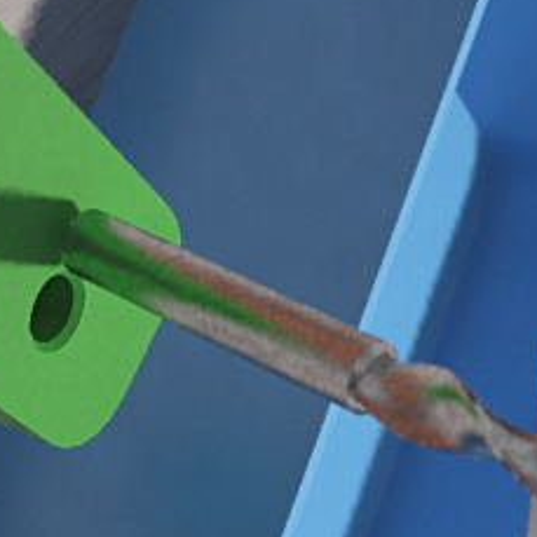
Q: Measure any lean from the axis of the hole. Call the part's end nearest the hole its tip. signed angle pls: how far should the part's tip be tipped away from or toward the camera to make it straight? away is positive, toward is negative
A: -9°
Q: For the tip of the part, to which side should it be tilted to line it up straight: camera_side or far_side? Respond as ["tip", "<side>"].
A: ["tip", "camera_side"]
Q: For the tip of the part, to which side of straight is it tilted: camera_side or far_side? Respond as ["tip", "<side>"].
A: ["tip", "far_side"]
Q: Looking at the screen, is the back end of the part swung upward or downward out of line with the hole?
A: downward
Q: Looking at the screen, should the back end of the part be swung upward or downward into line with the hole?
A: upward
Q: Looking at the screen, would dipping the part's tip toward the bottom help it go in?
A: Yes
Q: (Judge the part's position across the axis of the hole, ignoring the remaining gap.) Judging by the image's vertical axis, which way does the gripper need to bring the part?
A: Down
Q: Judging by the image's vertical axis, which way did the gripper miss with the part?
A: Up
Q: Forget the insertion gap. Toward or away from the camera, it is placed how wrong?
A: Too much toward the camera
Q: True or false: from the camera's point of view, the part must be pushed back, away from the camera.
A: True
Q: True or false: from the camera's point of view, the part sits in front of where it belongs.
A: True
